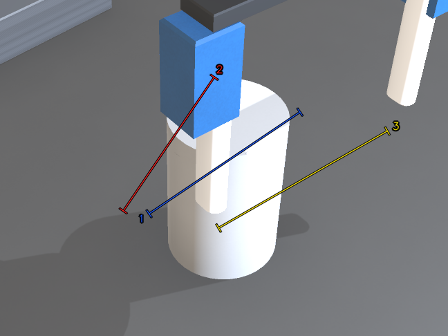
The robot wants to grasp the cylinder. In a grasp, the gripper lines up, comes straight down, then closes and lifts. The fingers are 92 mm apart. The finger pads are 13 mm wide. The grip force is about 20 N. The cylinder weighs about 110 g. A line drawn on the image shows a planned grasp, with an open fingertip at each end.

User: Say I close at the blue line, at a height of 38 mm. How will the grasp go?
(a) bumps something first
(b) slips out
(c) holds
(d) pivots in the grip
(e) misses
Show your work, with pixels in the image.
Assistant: Open fingertips: (149, 213) and (299, 112)
Way in: clear.
The fingers overlap it by 32 mm from their tips.
Width at the pads: 46 mm
Once gripped, the pads press on it about 5° from head-on.
Weight: about 110 g
Center of mass: (224, 180), 5 mm horizontally from the middle of where it's gripped
The pads can hold that.
Answer: c
